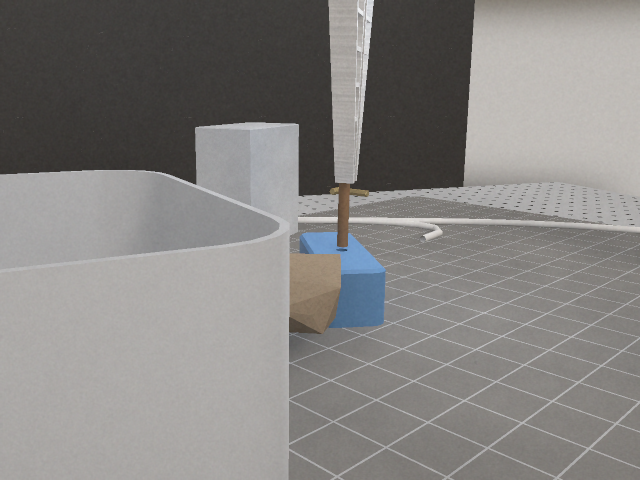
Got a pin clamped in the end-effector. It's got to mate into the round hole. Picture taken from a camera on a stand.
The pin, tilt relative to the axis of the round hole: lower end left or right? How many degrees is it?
1 deg left
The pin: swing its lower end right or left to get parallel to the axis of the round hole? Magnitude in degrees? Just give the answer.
1 deg right
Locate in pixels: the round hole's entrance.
[341, 249]
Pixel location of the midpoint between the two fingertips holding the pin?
[346, 181]
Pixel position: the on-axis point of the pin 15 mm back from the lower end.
[343, 215]
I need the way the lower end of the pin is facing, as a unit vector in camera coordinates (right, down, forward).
[-0.03, 0.98, 0.22]
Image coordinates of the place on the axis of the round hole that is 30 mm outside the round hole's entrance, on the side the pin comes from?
[343, 188]
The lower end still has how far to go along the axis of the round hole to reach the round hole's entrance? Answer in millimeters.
1.4 mm
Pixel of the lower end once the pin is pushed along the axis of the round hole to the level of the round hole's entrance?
[342, 248]
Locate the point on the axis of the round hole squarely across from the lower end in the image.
[341, 247]
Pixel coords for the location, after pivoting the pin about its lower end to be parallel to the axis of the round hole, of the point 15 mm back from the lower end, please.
[342, 215]
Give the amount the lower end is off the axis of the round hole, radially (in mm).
2.3
